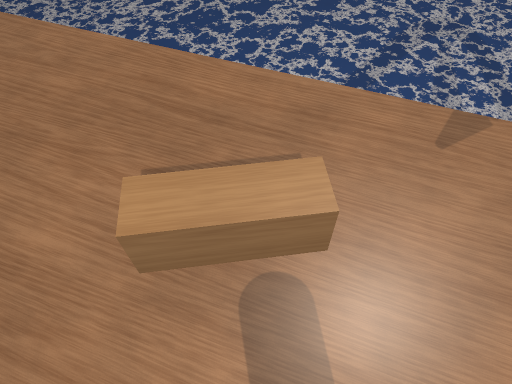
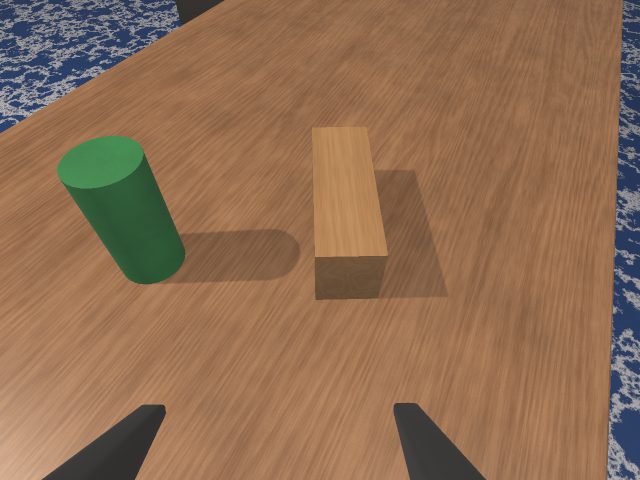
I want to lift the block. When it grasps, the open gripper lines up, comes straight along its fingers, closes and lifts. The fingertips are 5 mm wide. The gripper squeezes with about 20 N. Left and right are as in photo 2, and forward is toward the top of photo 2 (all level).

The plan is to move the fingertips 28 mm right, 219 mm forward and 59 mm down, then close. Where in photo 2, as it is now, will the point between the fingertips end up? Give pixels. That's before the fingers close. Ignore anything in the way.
(342, 123)

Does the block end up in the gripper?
No.
